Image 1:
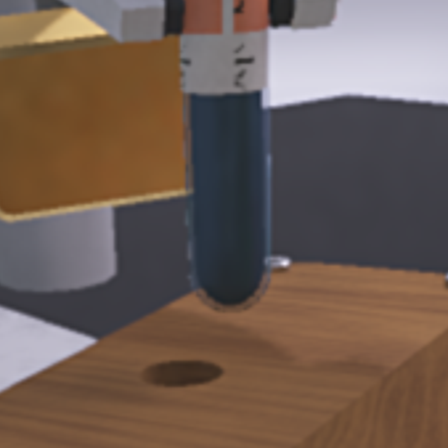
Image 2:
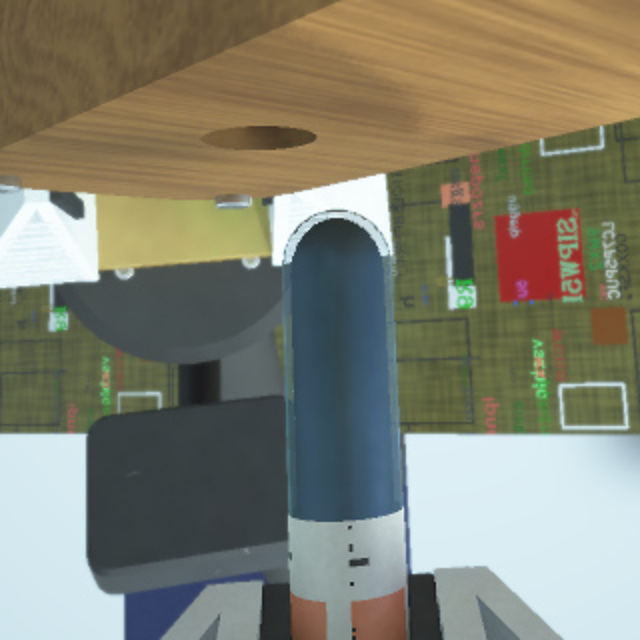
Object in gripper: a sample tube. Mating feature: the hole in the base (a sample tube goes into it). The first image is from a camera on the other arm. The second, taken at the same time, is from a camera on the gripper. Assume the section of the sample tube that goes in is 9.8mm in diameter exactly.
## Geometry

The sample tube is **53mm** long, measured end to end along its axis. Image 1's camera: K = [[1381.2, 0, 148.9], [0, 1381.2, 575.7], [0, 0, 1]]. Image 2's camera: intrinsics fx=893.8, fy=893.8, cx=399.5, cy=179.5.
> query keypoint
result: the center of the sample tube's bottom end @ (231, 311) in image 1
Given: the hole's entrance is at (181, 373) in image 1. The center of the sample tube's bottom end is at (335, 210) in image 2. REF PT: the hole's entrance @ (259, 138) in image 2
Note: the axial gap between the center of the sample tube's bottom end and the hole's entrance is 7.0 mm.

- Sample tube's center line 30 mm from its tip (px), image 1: (224, 48)

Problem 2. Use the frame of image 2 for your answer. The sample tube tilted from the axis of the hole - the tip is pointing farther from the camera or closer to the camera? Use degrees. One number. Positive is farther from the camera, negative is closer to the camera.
0
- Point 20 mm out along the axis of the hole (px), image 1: (174, 208)

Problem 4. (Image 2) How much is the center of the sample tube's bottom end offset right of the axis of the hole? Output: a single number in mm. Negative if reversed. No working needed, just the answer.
7

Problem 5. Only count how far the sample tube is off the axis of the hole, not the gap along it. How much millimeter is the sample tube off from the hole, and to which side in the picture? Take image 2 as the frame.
7 mm to the right
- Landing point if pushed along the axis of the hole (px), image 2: (332, 135)
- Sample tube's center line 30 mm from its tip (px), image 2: (348, 560)
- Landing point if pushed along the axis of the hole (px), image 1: (232, 366)

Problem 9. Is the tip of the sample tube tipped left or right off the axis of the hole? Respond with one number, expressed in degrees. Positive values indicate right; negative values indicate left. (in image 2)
0

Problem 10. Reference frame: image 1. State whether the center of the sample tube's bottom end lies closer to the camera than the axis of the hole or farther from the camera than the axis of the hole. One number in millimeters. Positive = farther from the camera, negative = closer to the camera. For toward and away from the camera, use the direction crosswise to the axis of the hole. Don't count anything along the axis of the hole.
2

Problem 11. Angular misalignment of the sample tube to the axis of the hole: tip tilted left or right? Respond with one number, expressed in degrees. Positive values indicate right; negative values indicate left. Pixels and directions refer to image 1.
0
